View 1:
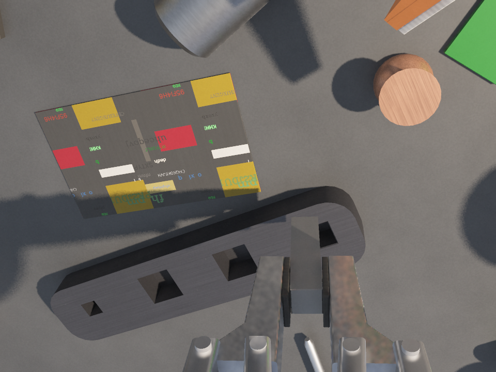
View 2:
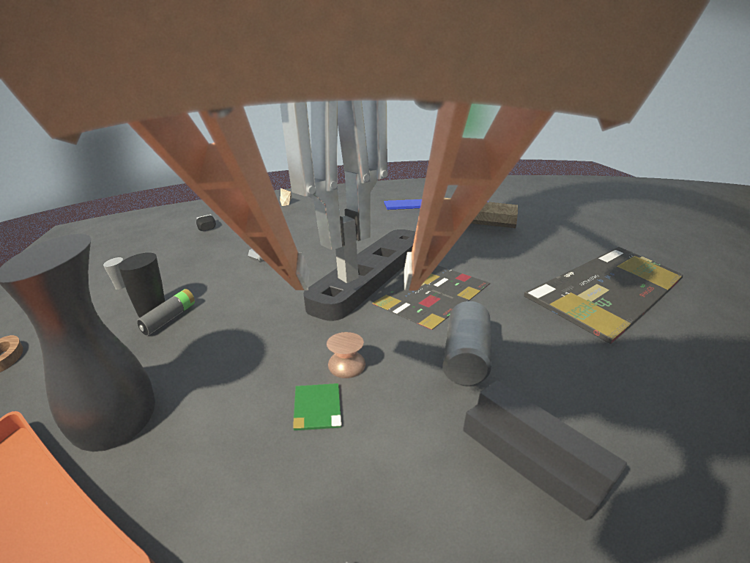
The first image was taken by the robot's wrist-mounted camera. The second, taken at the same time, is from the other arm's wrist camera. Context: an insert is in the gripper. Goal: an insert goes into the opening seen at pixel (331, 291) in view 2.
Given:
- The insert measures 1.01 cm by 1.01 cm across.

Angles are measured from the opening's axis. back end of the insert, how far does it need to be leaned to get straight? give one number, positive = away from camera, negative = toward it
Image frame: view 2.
+2°

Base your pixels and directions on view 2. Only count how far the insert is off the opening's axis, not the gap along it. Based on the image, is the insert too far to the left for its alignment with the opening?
No

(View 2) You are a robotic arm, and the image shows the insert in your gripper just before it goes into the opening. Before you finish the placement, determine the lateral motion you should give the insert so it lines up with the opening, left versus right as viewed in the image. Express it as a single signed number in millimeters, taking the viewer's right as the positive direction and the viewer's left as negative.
-12.2 mm

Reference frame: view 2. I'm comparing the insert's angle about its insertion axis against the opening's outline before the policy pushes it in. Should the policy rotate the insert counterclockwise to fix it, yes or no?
Yes.

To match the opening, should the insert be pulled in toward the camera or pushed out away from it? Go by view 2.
Pushed out

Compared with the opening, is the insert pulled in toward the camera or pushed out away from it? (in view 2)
Pulled in
